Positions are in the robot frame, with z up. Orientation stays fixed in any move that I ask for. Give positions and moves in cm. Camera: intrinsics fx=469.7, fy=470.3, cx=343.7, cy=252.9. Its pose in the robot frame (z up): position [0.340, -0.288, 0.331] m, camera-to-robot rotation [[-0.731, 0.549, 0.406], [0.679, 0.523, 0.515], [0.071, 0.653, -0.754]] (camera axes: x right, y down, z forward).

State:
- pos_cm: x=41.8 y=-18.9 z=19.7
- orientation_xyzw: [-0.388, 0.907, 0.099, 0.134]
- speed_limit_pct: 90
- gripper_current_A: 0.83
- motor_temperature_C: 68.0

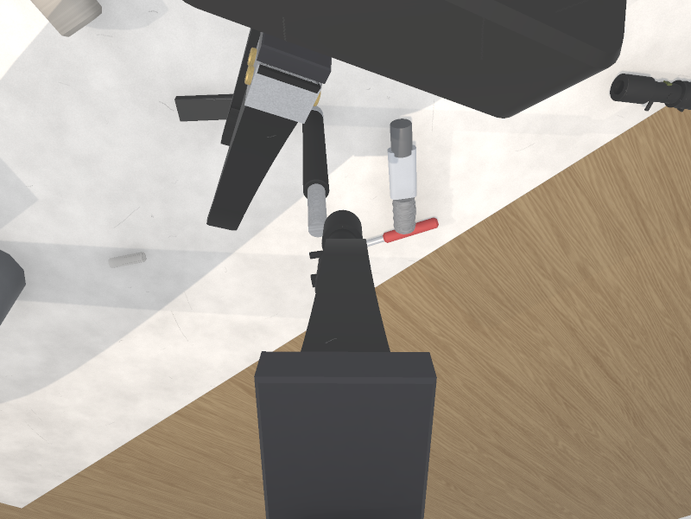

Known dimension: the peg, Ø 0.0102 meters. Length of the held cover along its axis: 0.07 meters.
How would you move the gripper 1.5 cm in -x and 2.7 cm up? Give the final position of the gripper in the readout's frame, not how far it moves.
x=40.3 y=-18.9 z=22.4

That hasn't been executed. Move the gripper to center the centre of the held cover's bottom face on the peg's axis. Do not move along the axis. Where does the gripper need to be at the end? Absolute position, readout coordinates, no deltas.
x=43.1 y=-19.3 z=19.7
